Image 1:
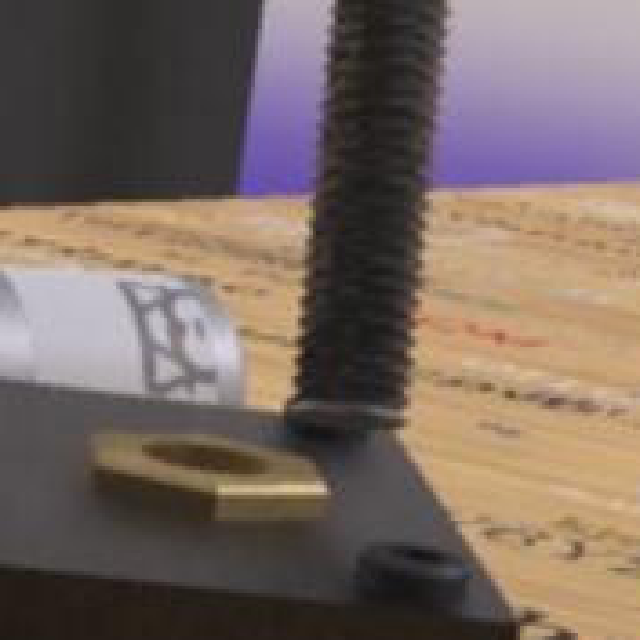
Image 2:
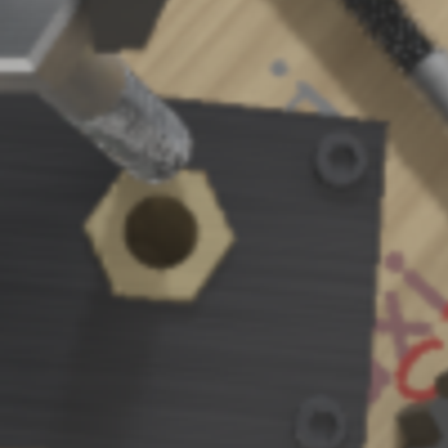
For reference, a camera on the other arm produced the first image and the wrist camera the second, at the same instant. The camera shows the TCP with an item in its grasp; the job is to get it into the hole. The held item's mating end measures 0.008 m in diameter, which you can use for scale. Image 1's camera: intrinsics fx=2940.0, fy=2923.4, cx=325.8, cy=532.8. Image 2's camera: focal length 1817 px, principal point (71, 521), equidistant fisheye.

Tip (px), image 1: (347, 420)
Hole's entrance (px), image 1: (208, 458)
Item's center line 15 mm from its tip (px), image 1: (371, 191)
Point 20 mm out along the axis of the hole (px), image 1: (253, 143)
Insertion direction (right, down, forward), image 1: [-0.15, 0.97, 0.22]
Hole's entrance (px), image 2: (161, 232)
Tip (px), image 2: (156, 149)
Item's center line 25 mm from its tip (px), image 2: (98, 92)
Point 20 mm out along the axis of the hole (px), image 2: (182, 201)
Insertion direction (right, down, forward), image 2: [-0.06, 0.00, 1.00]
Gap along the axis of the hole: 3 mm
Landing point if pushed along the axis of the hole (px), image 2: (153, 155)
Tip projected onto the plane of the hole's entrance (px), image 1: (340, 469)
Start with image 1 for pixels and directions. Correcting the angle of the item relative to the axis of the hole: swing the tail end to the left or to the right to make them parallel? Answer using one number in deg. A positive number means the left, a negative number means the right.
-2
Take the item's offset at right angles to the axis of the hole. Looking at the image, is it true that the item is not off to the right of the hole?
No
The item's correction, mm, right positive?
-8 mm
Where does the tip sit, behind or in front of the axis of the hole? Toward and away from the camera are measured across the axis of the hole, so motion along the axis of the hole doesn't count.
Behind
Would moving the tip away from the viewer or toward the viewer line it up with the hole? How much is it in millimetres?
3 mm toward
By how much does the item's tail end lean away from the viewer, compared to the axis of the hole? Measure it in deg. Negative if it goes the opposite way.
19
